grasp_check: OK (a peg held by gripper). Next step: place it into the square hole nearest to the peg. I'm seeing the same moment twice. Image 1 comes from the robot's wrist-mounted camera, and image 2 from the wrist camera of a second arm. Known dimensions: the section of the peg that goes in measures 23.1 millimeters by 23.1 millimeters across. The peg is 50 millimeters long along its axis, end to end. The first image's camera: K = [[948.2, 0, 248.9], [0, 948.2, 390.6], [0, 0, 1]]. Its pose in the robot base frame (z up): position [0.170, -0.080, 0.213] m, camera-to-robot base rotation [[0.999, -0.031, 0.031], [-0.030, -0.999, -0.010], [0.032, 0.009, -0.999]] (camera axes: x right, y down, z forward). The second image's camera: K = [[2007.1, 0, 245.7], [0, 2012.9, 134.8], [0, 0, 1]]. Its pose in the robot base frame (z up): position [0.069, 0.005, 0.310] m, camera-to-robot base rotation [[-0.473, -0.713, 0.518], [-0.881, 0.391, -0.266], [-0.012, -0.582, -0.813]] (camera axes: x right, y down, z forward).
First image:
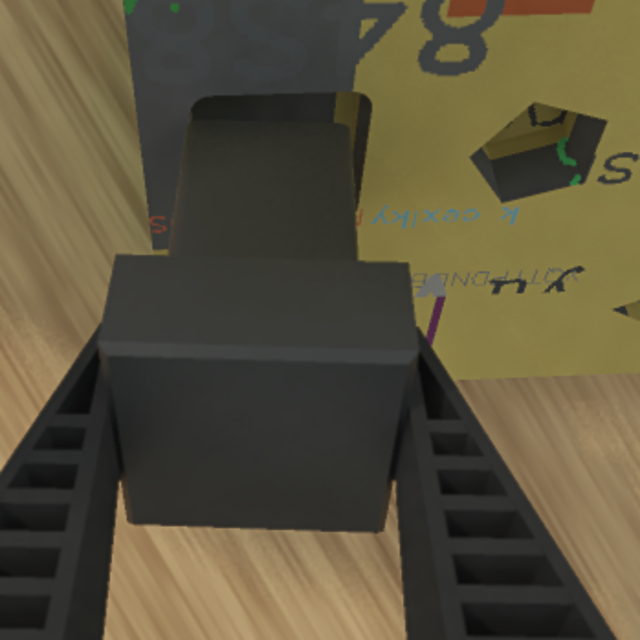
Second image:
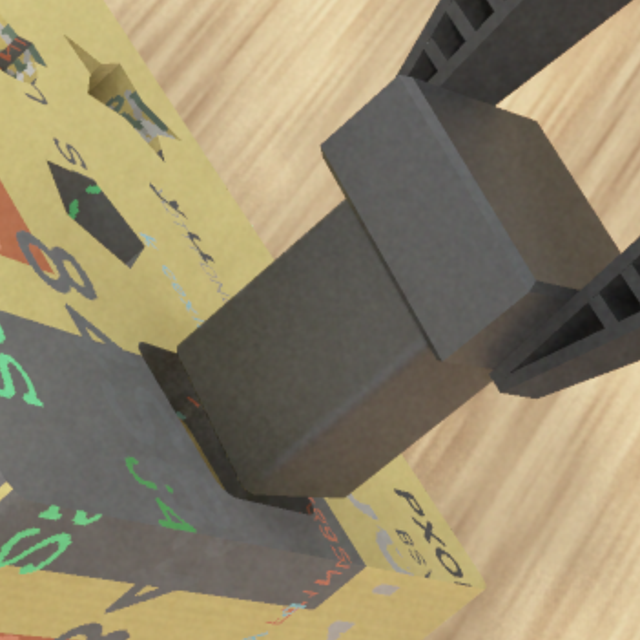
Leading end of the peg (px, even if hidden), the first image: (267, 188)
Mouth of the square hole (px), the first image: (279, 163)
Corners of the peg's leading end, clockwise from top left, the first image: (189, 120), (348, 124), (337, 248), (195, 245)
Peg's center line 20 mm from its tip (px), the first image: (263, 278)
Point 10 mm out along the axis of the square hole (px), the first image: (284, 212)
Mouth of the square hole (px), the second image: (227, 429)
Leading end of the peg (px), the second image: (260, 423)
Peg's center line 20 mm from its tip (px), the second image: (366, 335)
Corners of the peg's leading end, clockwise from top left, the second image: (173, 348), (274, 361), (344, 497), (244, 493)
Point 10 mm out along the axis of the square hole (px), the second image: (282, 381)
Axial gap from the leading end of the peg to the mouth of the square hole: 3.9 mm
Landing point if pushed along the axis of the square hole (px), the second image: (238, 442)
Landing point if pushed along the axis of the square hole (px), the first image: (265, 169)
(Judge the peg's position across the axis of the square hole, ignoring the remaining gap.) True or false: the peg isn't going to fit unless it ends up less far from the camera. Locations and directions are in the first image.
True
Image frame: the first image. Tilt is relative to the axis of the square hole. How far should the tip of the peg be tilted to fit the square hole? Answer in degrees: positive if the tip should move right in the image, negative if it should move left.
-4.3°
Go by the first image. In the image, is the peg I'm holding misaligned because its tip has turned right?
Yes
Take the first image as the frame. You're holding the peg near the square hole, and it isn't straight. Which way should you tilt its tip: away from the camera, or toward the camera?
toward
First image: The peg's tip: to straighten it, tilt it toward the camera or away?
Toward, by 9.3°.
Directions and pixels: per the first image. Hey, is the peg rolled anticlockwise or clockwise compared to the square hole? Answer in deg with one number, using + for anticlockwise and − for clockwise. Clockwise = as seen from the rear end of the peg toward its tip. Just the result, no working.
0.0
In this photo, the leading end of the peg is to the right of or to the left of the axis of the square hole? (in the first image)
Left
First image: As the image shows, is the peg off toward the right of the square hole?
No
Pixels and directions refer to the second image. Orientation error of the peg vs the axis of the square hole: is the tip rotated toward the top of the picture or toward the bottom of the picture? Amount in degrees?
0.8° up
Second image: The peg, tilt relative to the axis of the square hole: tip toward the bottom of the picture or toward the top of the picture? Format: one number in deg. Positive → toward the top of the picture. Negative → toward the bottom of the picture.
0.8
